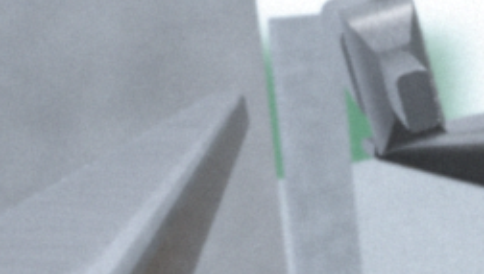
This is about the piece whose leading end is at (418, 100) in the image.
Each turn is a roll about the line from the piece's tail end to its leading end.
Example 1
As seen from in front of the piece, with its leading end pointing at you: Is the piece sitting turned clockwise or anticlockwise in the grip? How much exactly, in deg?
Anticlockwise, 15°
